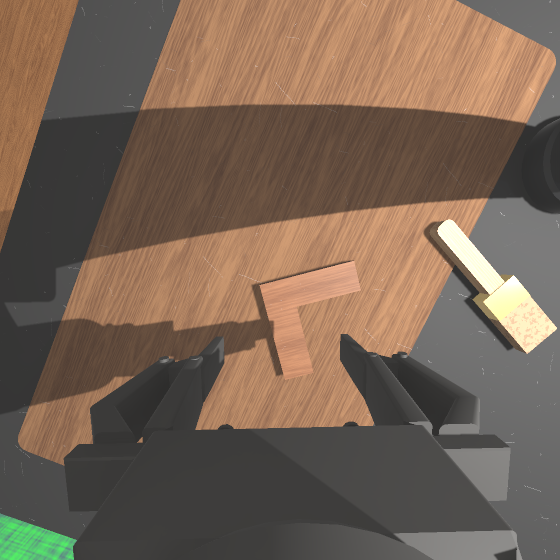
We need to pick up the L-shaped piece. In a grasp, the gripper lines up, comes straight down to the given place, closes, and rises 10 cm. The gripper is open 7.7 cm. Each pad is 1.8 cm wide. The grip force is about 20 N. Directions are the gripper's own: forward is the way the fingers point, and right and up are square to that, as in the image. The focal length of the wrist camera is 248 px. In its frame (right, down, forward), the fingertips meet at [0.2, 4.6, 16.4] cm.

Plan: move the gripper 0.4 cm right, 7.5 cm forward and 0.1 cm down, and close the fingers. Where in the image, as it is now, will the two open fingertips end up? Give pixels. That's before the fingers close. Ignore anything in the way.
[245, 321] and [324, 319]

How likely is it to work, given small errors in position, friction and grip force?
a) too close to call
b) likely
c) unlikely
b
